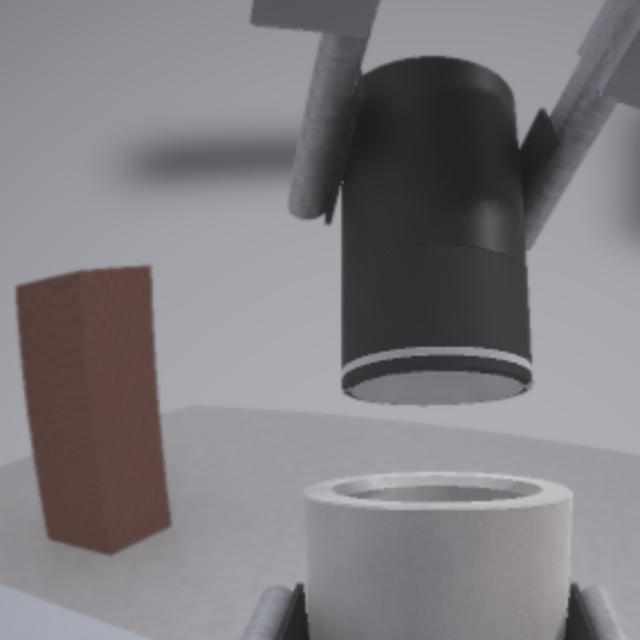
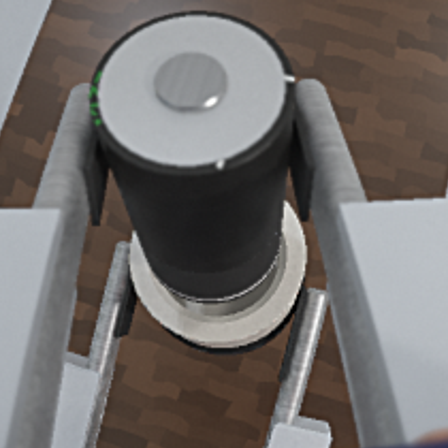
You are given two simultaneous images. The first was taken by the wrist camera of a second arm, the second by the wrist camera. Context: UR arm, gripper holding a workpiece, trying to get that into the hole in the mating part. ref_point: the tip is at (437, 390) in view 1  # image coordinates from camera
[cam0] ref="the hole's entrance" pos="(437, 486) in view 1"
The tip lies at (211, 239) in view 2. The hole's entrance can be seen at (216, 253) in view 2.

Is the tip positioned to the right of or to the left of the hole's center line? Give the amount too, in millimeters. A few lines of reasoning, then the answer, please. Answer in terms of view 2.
Tip at (211, 239), hole at (216, 253)
Gap along the axis ≈ 17.1 mm
Pushed straight in, it lands at (216, 253)
Its miss has a component of 0.2 px to the right
Scale that way ≈ 3.74 px/mm
Offset = 0.2 / 3.74 = 0.1 mm
=> 0.1 mm right
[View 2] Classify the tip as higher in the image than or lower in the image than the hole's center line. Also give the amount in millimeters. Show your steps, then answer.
Tip at (211, 239), hole at (216, 253)
Gap along the axis ≈ 17.1 mm
Pushed straight in, it lands at (216, 253)
Its miss has a component of 0.0 px toward the top of the picture
Scale that way ≈ 3.64 px/mm
Offset = 0.0 / 3.64 = 0.0 mm
=> 0.0 mm
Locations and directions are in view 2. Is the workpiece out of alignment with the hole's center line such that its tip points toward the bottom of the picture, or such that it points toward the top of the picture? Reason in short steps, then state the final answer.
Tip at (211, 239)
50 mm back along its center line: (196, 122)
If it were straight, that would be at (188, 171)
The difference has a component of 49.8 px toward the top of the picture
At about 5.51 px/mm, that's 49.8 / 5.51 = 9.0 mm
Its rear end leans asin(9.0 / 50) = 10° that way, so its tip points toward the bottom of the picture
=> down
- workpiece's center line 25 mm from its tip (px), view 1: (433, 259)
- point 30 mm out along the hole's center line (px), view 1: (437, 318)
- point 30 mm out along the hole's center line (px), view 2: (207, 226)
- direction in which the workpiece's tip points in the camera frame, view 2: [0.06, 0.57, 0.82]
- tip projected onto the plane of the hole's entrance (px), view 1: (437, 486)
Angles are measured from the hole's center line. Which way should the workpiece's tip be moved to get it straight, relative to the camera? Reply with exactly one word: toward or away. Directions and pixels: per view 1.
away
